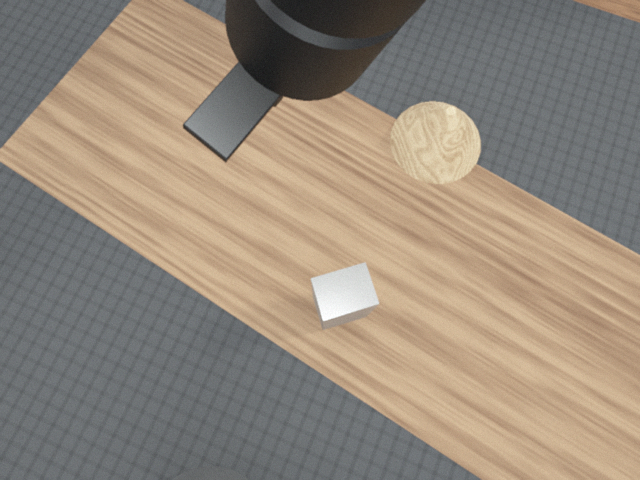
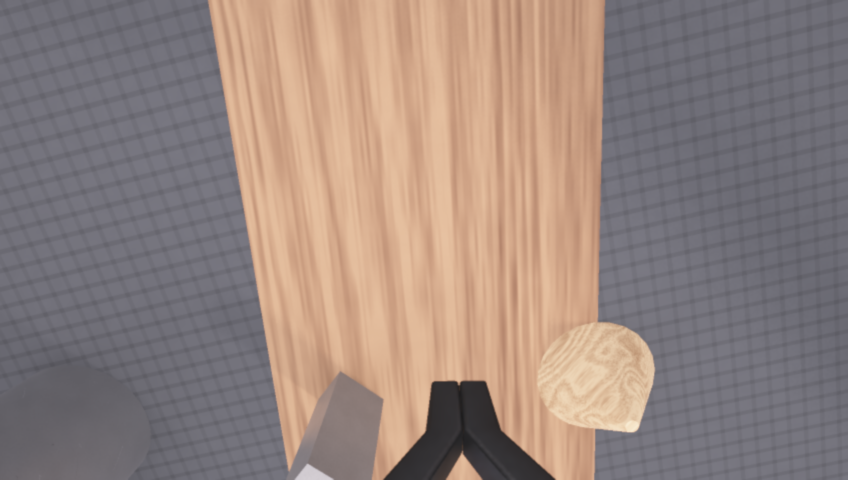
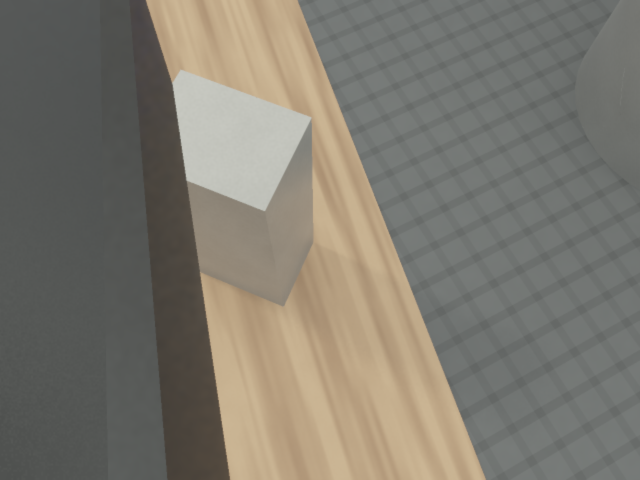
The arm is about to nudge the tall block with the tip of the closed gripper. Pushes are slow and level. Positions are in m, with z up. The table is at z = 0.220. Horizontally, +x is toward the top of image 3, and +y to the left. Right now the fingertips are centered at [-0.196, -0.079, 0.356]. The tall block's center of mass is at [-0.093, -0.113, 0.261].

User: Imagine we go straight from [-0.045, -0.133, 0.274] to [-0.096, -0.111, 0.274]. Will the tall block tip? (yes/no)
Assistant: yes
